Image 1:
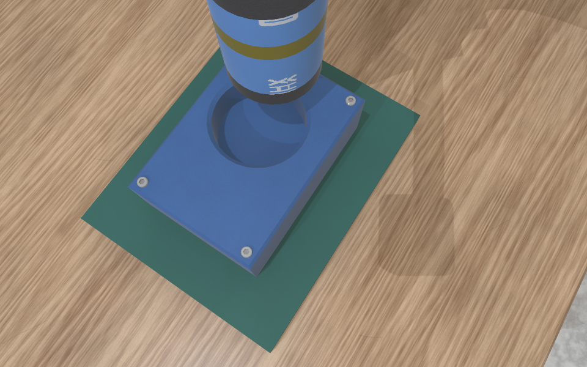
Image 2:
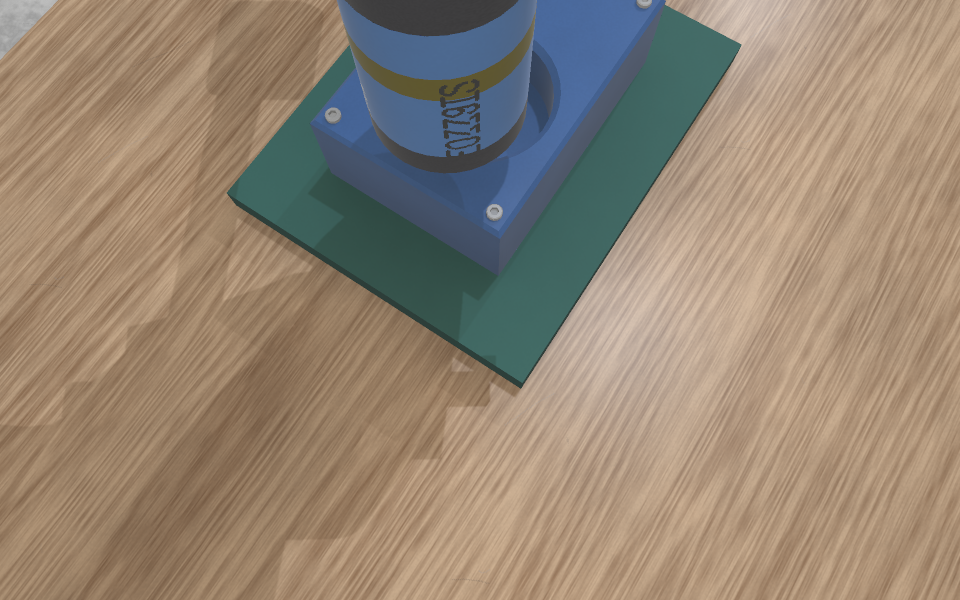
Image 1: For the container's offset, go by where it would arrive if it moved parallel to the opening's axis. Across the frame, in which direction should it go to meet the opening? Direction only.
left
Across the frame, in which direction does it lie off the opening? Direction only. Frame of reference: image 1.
right
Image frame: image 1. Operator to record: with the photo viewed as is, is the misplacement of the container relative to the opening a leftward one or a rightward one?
Rightward
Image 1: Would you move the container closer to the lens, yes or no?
Yes
